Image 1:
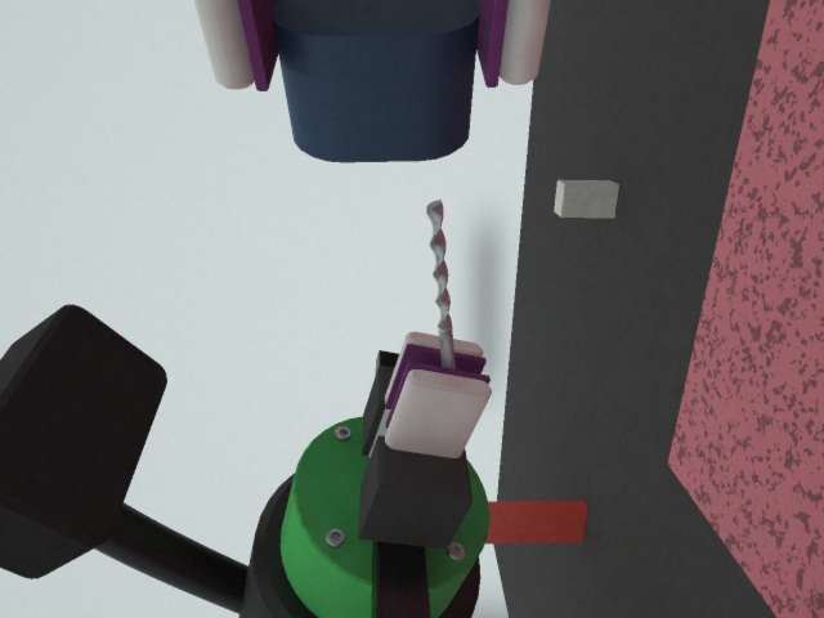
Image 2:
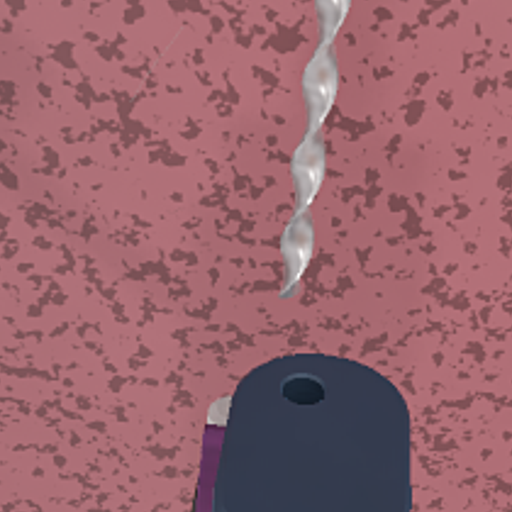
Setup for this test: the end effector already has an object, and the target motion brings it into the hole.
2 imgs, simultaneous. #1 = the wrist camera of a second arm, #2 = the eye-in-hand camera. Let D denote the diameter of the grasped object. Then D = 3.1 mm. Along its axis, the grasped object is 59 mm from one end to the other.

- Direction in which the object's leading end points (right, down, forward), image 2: [-0.20, 0.88, 0.44]
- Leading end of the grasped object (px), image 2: (289, 292)
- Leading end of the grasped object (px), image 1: (434, 204)
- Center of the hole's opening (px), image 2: (304, 388)
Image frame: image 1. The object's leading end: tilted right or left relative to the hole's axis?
Left
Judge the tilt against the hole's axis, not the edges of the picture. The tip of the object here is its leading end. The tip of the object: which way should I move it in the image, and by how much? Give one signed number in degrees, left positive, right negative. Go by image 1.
-5.8°
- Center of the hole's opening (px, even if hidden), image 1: (430, 139)
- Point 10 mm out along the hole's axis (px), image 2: (316, 307)
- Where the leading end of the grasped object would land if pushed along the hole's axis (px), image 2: (277, 380)
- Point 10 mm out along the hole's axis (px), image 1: (428, 191)
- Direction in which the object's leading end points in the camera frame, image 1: [-0.10, -0.66, -0.75]
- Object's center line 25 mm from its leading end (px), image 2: (327, 31)
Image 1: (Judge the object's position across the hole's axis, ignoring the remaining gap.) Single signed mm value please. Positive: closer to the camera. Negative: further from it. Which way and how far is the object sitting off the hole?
2.6
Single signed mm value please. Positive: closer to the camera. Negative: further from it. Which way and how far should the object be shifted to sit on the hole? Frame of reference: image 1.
-2.6
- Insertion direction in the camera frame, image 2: [-0.20, 0.83, 0.53]
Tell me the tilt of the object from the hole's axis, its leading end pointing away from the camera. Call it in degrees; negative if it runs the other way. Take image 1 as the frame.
-0.7
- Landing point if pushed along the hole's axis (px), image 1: (436, 148)
